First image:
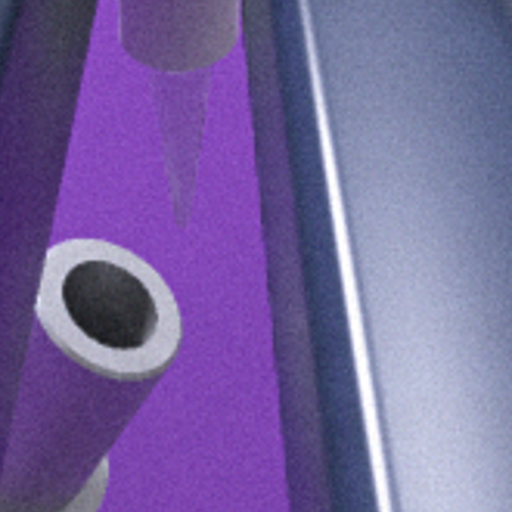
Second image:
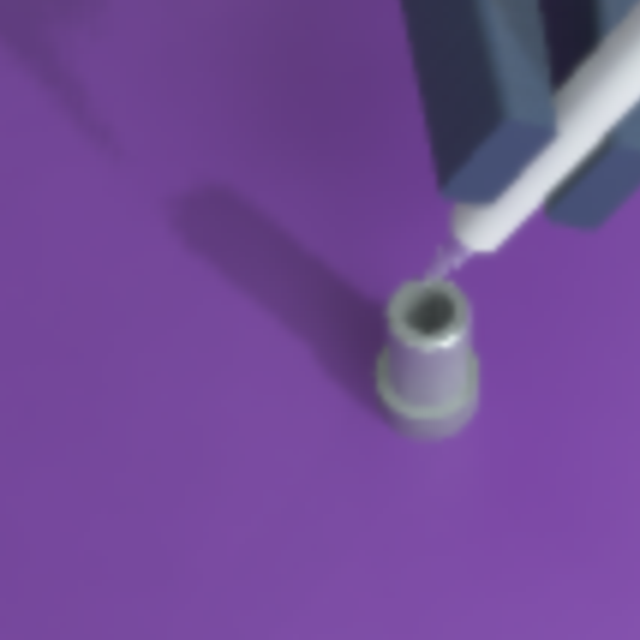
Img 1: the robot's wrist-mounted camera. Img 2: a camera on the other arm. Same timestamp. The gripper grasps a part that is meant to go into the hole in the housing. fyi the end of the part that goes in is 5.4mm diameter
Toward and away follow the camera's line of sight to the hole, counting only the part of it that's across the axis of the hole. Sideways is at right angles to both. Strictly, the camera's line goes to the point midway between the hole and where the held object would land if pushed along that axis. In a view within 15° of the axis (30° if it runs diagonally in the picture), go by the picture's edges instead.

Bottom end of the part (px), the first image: x=182, y=222
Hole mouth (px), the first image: x=110, y=304
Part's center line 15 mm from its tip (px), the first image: x=179, y=71
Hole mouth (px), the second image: x=428, y=311
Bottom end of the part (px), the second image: x=418, y=288
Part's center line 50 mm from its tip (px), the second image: x=582, y=111
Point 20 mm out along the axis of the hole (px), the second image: x=429, y=240
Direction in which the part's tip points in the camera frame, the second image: [-0.51, 0.63, 0.59]
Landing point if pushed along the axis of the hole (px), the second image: x=417, y=320
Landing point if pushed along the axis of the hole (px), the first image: x=131, y=296
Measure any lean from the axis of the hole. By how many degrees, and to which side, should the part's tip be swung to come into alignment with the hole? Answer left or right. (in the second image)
27.1 degrees, right
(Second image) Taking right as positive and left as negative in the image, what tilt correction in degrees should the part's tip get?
27.1°
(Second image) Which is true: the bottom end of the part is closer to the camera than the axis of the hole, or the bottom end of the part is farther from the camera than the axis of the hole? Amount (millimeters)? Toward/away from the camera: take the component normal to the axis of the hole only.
Closer, 1.6 mm
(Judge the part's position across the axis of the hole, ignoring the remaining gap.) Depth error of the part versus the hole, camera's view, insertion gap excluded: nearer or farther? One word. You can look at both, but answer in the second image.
nearer
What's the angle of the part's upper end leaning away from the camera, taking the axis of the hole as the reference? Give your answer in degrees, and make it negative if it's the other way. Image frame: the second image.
0.9
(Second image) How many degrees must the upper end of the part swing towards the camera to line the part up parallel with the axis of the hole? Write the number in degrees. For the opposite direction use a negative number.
0.9
